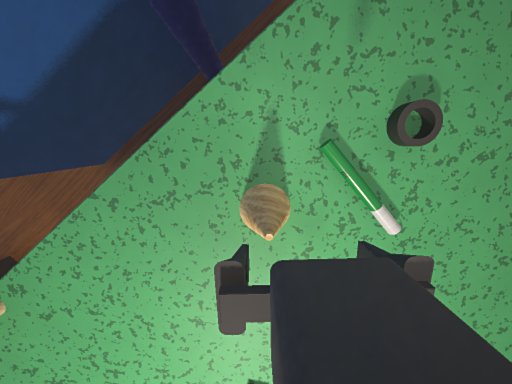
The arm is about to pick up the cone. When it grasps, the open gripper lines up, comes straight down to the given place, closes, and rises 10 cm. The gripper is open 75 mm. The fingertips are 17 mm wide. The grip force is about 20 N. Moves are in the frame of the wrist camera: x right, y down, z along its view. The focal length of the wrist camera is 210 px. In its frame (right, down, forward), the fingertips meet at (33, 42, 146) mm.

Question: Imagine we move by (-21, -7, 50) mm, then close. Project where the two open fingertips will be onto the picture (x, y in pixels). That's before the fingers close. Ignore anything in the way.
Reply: (228, 230) and (308, 228)

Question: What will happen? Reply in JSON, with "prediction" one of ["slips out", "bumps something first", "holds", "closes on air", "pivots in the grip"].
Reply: {"prediction": "holds"}
